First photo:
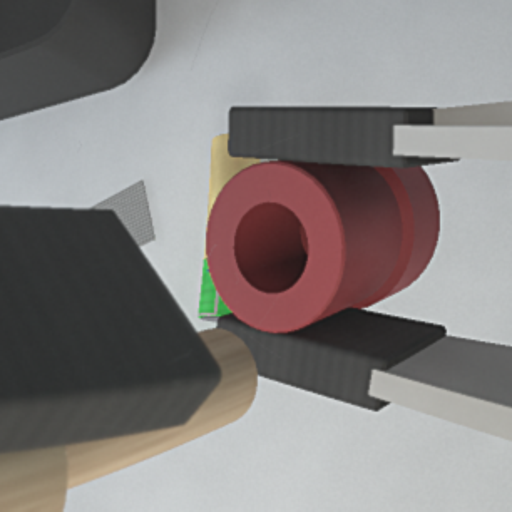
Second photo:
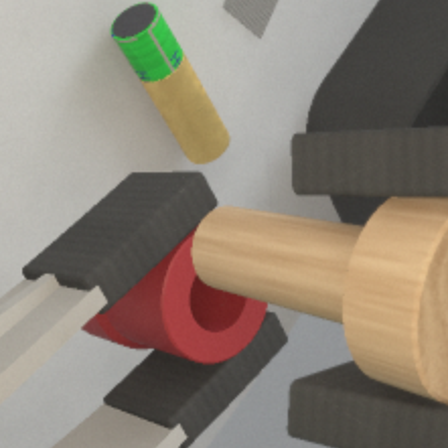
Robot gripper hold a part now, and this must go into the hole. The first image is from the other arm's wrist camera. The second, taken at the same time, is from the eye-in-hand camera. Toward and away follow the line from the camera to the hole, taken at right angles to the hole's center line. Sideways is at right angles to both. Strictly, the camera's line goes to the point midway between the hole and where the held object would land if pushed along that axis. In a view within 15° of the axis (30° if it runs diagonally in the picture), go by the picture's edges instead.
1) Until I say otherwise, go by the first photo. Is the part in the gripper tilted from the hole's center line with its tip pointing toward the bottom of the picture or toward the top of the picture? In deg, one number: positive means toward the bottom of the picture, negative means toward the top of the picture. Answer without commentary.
1.3
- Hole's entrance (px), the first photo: (270, 248)
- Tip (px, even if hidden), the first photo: (222, 374)
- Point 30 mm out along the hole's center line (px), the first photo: (137, 279)
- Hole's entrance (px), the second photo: (219, 295)
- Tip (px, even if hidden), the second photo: (219, 246)
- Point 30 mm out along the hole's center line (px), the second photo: (331, 317)
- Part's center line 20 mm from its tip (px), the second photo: (300, 263)
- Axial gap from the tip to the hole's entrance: 14.4 mm
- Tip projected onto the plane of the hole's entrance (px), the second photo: (170, 239)
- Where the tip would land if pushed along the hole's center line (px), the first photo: (277, 351)
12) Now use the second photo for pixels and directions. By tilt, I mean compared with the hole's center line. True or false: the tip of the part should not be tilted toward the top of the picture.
True
